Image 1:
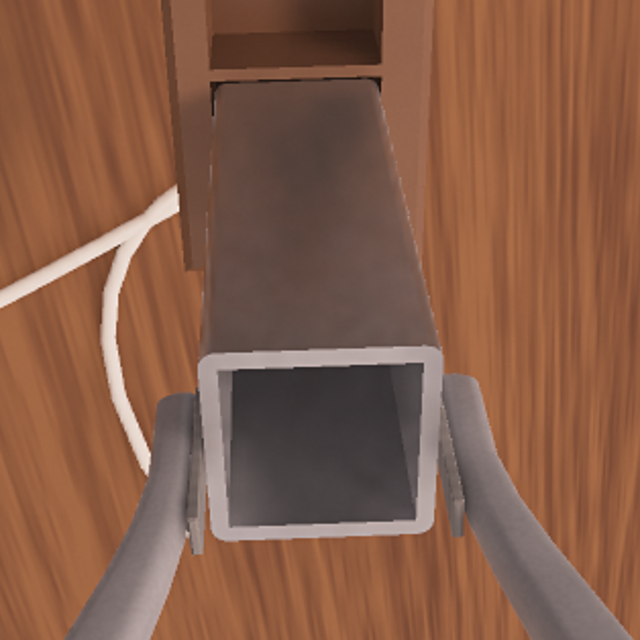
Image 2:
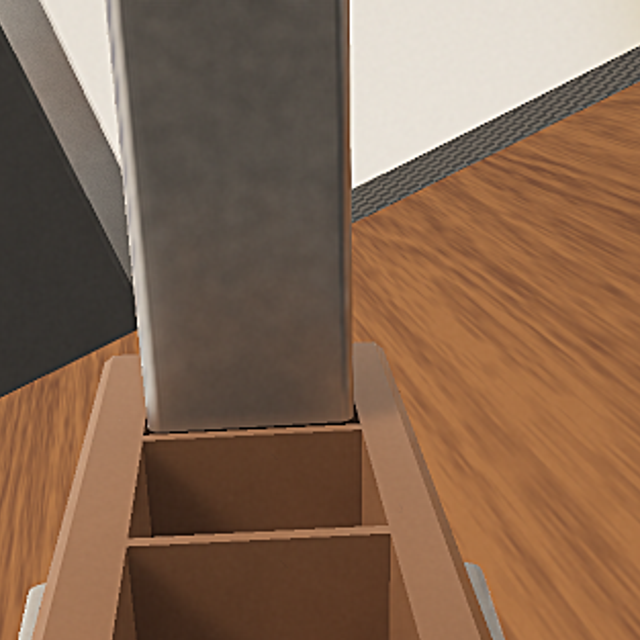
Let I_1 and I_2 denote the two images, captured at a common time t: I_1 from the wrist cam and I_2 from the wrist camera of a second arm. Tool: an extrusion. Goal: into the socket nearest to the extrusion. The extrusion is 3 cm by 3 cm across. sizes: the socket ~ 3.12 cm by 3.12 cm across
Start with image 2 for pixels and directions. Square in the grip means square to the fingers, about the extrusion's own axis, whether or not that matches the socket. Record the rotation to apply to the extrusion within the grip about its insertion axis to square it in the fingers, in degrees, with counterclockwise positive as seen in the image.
+3°
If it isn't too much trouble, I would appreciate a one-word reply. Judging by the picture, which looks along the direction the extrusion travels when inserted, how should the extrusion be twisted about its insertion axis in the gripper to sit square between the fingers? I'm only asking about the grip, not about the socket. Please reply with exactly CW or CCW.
CCW
